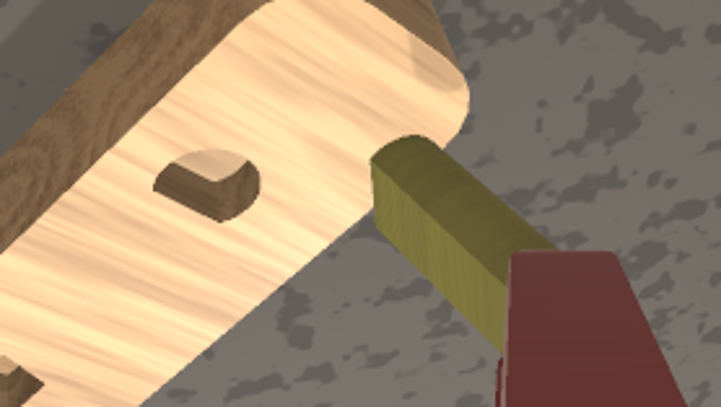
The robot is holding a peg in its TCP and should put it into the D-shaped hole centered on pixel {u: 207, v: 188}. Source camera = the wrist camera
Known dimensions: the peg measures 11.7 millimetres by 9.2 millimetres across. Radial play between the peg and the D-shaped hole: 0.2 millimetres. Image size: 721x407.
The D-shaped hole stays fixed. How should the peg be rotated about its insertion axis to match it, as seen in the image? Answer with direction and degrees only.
counterclockwise 43 degrees
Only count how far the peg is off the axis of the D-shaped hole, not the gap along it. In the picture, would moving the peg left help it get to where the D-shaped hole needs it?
Yes
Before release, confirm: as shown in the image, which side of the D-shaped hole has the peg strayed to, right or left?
Right
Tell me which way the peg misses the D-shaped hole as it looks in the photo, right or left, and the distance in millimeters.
Right, 20.8 millimeters
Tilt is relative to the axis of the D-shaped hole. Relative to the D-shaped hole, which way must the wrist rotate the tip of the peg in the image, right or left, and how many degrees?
Right, 21 degrees
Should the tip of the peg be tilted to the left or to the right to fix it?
The tip should be tilted to the right.
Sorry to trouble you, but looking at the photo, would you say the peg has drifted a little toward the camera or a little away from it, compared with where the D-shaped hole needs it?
toward
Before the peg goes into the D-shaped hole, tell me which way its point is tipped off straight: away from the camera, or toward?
Away
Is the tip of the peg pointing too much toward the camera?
No
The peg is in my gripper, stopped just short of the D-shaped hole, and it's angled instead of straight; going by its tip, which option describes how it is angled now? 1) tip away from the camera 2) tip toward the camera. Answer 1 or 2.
1
